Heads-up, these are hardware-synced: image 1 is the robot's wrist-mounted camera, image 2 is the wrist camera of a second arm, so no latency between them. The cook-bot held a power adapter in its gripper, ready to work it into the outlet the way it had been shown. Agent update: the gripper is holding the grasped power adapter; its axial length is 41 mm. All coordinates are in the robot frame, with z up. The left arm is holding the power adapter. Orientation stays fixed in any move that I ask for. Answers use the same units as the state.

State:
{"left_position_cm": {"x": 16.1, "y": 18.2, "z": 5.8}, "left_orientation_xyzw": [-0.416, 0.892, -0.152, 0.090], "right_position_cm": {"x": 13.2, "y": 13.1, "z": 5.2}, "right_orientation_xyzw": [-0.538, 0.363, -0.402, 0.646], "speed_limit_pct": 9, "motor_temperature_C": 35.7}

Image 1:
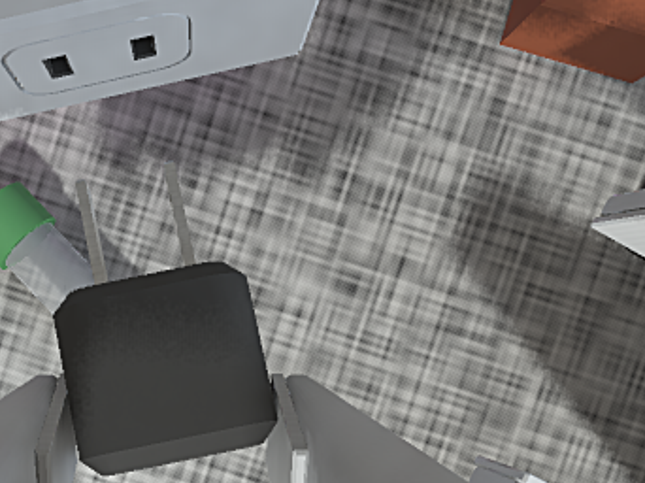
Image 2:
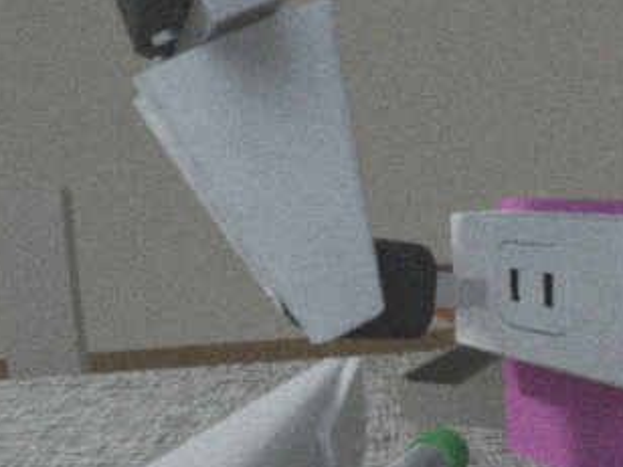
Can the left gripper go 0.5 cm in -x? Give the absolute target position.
{"x": 15.6, "y": 18.2, "z": 5.8}
